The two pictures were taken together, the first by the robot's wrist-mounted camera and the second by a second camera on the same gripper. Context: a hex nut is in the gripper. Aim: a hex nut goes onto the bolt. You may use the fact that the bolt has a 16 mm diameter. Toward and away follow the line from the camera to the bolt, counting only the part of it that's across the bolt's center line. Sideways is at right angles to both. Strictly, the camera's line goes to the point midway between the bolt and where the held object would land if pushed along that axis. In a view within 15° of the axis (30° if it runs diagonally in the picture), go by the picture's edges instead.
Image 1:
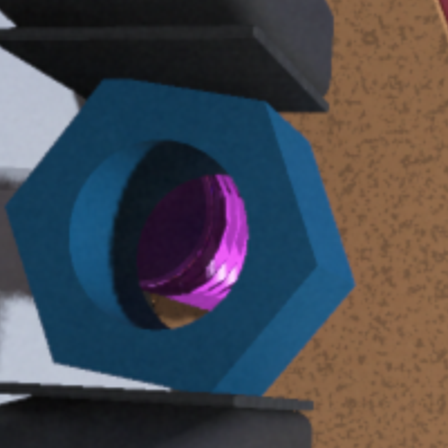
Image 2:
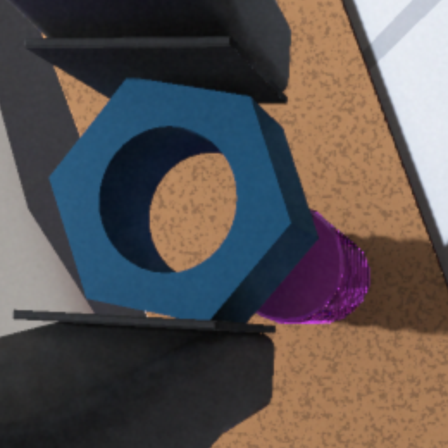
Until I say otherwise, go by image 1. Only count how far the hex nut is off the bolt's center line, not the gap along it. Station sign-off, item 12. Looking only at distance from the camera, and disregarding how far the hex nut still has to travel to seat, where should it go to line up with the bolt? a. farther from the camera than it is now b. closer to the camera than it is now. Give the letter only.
a

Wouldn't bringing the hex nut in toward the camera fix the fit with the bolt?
No

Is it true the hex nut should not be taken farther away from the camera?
No

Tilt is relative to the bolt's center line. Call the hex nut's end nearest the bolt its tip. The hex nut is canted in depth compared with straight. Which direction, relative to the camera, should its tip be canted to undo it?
Toward the camera

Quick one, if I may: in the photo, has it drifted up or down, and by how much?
Down, 2 mm

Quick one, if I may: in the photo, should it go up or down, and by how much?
Up, 2 mm

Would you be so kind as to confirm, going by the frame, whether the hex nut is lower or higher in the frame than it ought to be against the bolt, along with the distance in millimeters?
Lower, 2 mm
